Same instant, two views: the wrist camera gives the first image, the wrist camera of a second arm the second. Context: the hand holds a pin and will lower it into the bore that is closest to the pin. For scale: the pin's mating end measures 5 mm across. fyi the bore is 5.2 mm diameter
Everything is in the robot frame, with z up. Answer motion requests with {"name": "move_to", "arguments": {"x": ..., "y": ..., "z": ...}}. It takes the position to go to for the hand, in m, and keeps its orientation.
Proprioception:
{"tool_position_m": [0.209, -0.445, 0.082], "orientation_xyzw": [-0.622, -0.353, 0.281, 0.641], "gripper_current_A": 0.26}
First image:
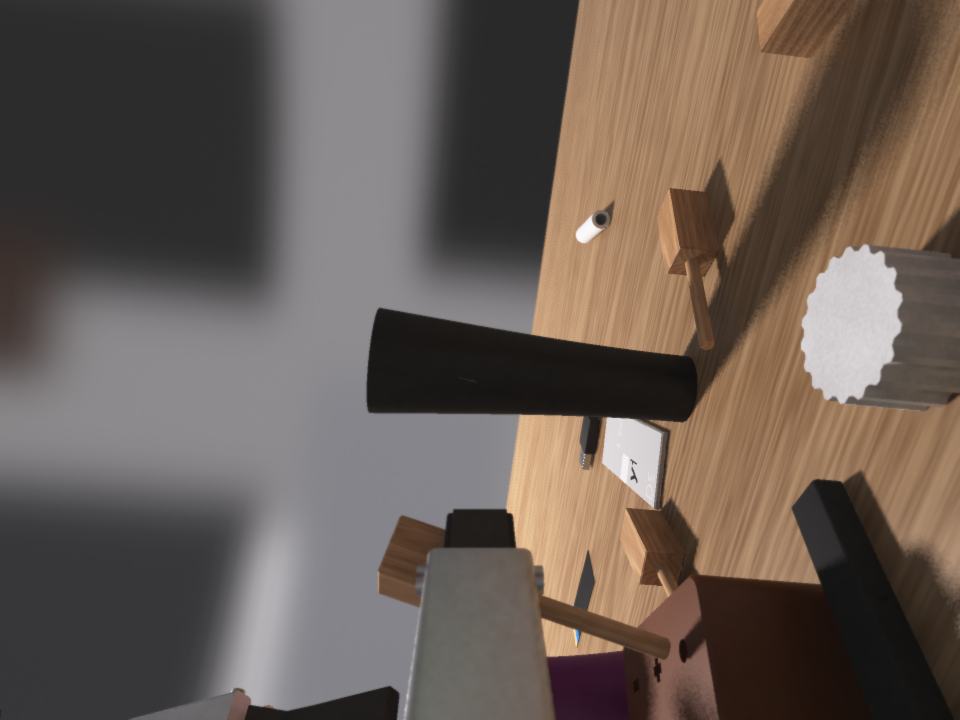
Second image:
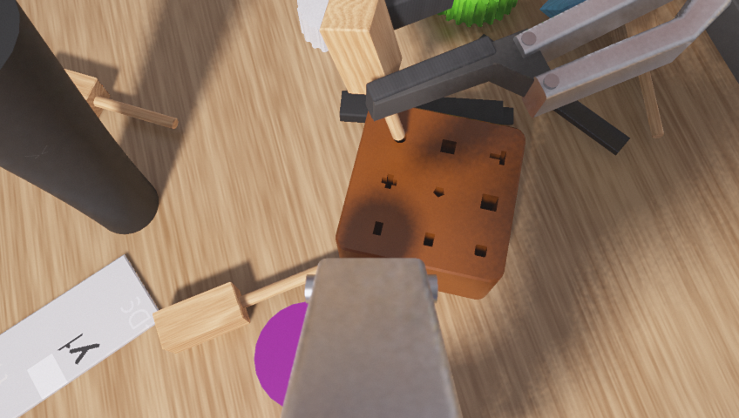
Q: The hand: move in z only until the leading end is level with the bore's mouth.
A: {"name": "move_to", "arguments": {"x": 0.209, "y": -0.445, "z": 0.079}}
